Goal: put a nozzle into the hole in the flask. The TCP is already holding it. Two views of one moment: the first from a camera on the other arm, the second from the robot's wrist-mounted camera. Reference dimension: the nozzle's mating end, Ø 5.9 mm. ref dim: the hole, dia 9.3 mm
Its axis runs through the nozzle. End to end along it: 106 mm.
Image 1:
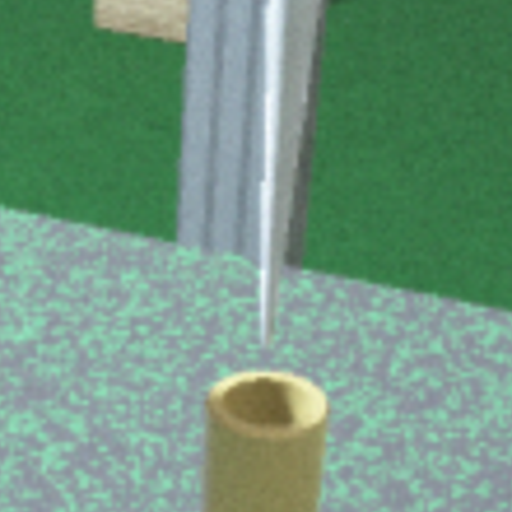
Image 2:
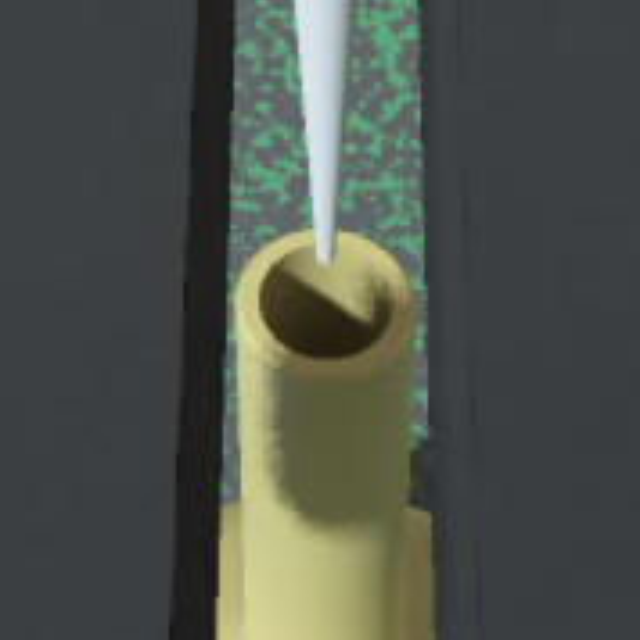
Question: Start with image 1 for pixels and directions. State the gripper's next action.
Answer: It's lined up and straight, so slide it straight in.

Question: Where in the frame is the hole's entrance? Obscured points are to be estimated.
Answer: (267, 401)

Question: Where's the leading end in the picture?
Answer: (265, 343)

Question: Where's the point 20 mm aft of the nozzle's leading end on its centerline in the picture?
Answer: (281, 151)

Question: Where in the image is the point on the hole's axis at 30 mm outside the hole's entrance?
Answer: (292, 116)

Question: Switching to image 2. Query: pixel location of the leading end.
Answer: (326, 256)

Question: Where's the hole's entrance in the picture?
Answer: (325, 300)

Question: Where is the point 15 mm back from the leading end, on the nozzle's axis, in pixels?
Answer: (326, 125)

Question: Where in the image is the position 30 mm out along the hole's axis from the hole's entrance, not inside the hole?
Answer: (326, 37)

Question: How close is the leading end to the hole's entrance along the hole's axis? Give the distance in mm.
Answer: 6.8 mm

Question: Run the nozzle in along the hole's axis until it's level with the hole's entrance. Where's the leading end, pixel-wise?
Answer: (325, 310)

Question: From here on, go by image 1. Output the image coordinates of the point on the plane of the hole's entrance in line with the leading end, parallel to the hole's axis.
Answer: (260, 403)
